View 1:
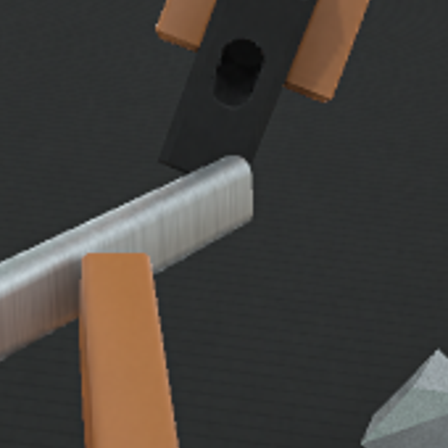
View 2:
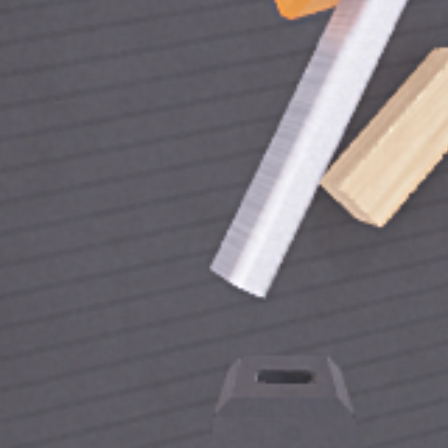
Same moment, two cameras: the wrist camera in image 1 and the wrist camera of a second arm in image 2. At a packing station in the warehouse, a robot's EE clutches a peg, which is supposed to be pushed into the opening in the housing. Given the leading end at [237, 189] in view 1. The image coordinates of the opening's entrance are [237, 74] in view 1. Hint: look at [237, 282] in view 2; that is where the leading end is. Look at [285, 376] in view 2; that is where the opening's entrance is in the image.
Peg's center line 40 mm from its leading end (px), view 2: [359, 28]
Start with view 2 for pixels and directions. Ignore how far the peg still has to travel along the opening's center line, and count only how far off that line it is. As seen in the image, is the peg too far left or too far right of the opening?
Too far left
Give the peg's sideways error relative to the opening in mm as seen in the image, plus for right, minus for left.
-6.7 mm
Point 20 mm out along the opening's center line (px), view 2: [287, 220]
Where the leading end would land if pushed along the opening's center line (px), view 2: [236, 360]
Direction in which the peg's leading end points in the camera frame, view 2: [-0.43, 0.90, -0.04]
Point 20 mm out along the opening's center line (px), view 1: [217, 123]
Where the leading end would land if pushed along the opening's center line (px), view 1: [246, 159]
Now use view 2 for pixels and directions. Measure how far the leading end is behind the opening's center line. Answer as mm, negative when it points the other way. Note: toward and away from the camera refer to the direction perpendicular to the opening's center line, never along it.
15.2
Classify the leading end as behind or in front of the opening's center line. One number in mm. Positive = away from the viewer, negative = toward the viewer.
15.2
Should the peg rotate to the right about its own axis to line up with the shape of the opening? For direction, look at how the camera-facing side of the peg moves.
No
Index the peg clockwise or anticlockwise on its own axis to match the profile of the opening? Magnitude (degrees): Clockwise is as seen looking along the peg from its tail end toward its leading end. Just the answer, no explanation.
Clockwise, 26°
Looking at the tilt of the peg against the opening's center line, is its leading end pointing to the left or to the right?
Left
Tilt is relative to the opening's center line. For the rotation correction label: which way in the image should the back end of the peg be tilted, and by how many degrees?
Left, 25°
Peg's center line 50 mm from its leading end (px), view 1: [41, 290]
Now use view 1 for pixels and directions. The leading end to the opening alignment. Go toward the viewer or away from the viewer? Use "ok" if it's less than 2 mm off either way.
Toward
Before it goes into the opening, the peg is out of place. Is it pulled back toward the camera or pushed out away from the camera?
Pushed out
